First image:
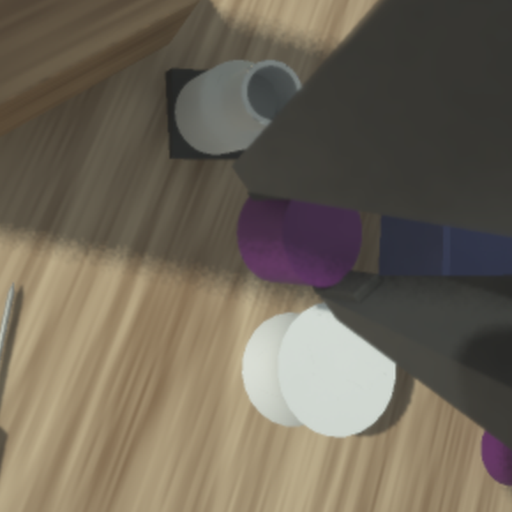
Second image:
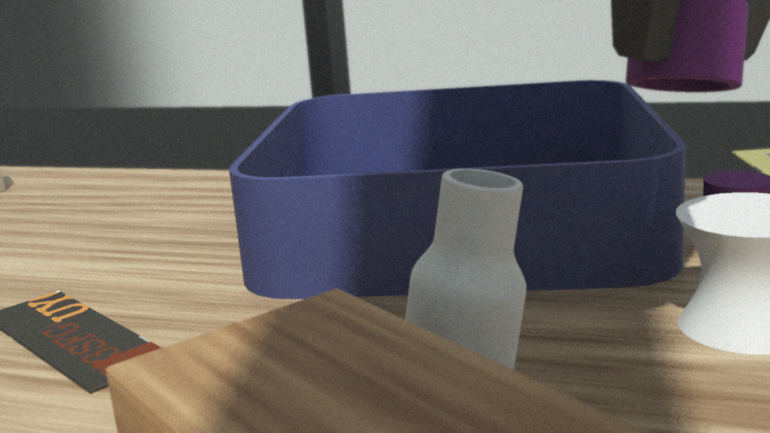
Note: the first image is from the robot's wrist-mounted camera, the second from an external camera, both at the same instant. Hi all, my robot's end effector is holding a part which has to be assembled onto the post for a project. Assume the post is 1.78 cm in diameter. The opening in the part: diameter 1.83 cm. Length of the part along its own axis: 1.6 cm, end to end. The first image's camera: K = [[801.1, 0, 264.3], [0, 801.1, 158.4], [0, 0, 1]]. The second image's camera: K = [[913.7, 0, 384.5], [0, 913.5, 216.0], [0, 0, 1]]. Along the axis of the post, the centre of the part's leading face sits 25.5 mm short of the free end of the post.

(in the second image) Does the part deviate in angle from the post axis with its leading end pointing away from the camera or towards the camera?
towards
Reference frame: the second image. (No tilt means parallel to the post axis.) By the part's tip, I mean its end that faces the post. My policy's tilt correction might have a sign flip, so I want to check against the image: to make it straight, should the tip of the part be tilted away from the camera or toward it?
The tip should be tilted away from the camera.
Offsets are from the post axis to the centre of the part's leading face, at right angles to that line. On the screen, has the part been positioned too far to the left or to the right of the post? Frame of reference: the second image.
It has been positioned too far to the right.
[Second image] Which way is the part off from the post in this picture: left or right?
right
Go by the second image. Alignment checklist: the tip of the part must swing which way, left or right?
left
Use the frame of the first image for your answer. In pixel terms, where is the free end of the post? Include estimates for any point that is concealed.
(272, 92)
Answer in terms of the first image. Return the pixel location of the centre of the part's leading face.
(276, 232)
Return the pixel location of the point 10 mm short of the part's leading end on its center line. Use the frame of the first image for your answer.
(304, 232)
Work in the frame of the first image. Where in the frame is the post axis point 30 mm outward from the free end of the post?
(322, 74)
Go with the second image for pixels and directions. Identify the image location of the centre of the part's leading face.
(682, 85)
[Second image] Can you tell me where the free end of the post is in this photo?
(482, 178)
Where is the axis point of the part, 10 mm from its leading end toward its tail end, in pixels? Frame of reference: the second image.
(686, 36)
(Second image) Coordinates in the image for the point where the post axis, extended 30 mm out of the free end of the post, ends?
(502, 40)
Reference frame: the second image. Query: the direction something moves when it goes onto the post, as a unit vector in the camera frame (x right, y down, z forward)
[-0.10, 0.95, 0.29]
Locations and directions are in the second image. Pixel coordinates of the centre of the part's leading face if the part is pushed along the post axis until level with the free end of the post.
(658, 204)
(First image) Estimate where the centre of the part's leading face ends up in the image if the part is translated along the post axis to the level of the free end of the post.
(237, 230)
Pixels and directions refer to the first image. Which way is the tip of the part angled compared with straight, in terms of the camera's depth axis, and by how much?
Toward the camera, 15.3°
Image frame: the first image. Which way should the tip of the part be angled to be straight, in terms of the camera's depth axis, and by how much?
Away from the camera, 15.3°
